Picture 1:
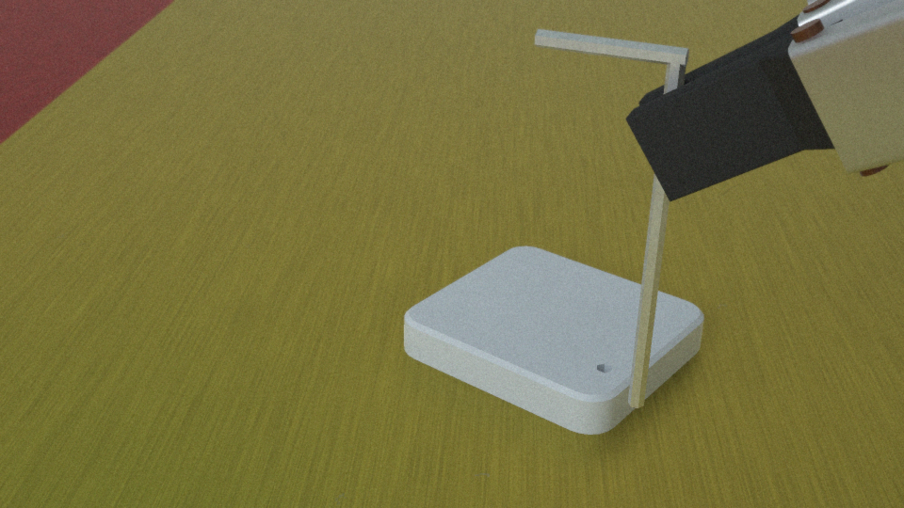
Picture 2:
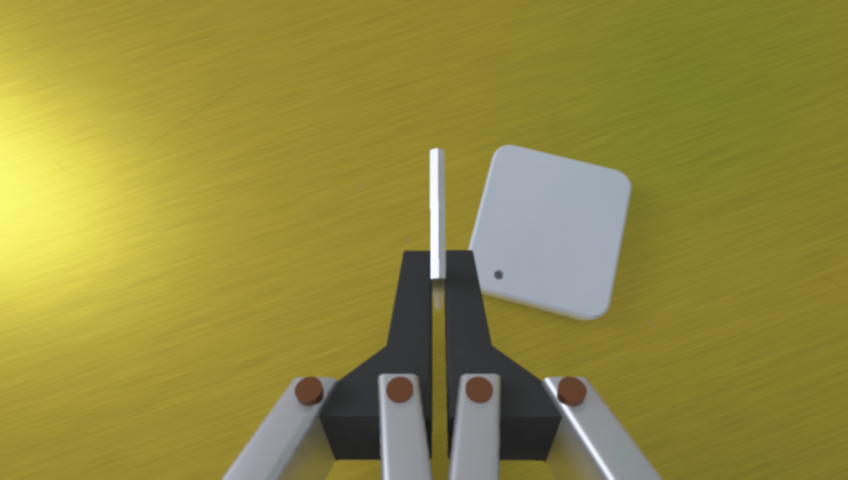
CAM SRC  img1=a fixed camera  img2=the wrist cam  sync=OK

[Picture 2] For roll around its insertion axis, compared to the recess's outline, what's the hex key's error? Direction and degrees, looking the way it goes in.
Counterclockwise 16°

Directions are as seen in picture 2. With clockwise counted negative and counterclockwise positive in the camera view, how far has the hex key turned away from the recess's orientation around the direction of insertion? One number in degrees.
+16°

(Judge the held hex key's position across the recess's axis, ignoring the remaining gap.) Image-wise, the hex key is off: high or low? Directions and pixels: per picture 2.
Low

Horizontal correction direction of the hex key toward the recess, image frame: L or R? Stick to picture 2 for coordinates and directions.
R

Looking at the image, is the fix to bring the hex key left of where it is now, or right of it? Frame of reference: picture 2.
The fix is to bring it right.

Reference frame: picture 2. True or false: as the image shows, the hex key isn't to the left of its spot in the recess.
False
